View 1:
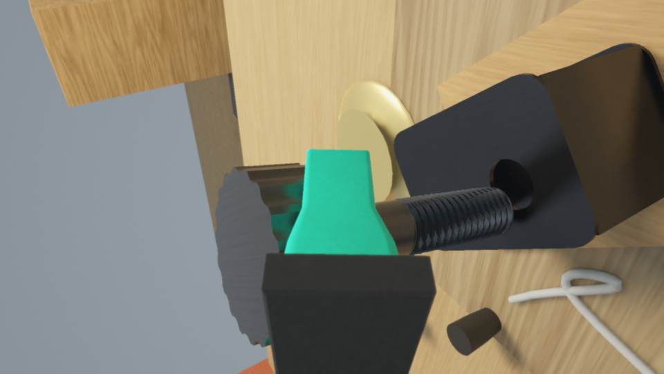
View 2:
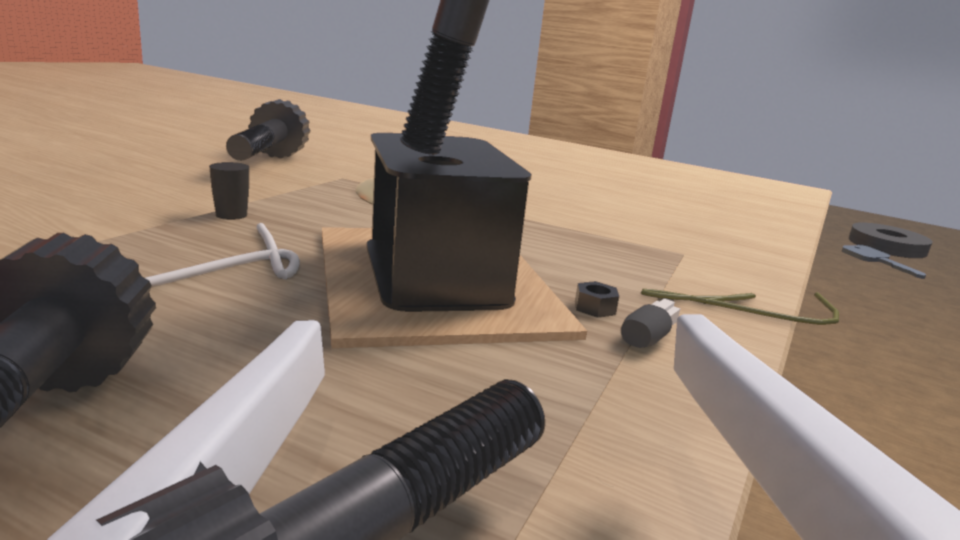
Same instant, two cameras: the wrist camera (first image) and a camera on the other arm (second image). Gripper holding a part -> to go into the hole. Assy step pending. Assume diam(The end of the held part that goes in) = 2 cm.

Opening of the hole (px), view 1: (510, 184)
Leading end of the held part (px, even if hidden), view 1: (493, 211)
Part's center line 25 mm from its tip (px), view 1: (448, 219)
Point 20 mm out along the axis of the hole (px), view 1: (472, 201)
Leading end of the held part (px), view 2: (419, 146)
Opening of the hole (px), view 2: (440, 160)
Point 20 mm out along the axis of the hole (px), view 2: (444, 115)
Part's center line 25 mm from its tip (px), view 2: (436, 93)
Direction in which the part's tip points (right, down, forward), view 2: [-0.33, 0.85, 0.41]
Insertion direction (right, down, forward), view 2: [-0.10, 0.93, 0.35]
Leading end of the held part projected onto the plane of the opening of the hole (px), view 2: (419, 155)
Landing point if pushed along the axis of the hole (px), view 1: (500, 207)

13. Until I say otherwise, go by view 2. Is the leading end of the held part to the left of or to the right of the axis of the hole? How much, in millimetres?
9.9 mm left

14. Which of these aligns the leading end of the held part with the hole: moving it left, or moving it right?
Right

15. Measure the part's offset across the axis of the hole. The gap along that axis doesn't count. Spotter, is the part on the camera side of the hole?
No

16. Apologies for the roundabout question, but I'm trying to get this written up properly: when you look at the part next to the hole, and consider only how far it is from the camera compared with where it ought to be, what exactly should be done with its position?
Move it closer to the camera

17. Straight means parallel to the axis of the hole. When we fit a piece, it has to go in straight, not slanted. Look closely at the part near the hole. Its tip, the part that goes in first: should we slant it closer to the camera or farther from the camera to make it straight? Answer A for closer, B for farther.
A

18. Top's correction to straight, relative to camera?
6° away from the camera.

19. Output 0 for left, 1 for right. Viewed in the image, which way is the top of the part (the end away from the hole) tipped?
1

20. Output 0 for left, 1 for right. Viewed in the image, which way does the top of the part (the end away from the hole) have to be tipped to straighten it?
0
